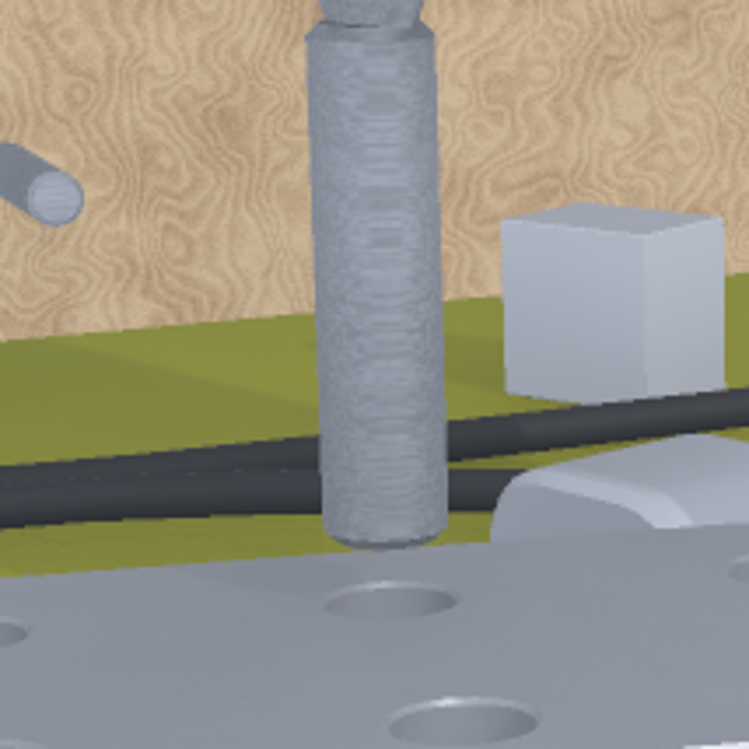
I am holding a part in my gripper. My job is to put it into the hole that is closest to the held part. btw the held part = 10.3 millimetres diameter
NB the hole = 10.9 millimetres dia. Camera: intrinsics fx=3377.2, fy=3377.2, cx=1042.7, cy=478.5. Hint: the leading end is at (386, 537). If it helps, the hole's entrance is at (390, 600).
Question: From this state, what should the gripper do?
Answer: It's lined up and straight, so push it straight in.

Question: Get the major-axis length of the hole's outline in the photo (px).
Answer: 133

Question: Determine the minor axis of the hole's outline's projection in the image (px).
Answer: 35

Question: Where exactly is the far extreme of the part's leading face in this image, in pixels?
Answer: (386, 524)

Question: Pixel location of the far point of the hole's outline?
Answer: (390, 582)

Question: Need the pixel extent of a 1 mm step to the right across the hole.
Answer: 12.2

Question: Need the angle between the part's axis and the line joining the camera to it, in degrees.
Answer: 74.7

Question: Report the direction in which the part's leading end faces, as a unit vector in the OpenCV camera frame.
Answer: [-0.02, 0.97, 0.25]

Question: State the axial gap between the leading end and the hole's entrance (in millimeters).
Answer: 5.4

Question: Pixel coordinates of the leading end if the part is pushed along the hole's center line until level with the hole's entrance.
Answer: (388, 600)

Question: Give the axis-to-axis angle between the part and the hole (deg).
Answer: 0.9
